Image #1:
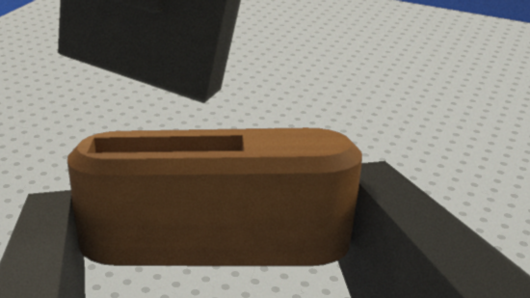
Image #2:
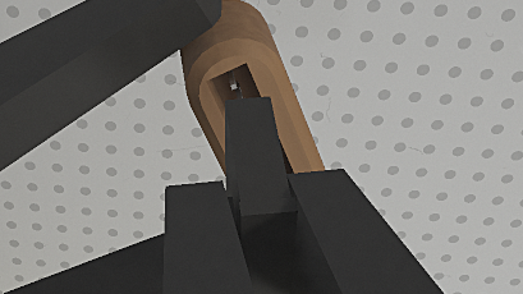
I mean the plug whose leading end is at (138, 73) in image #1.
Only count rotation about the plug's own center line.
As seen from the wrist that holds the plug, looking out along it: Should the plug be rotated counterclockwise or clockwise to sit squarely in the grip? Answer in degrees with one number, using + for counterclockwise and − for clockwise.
0
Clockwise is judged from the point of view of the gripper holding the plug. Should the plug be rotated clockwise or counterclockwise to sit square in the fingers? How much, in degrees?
0 deg
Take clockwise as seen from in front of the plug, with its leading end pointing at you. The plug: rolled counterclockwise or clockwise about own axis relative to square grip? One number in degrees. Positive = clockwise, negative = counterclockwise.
0
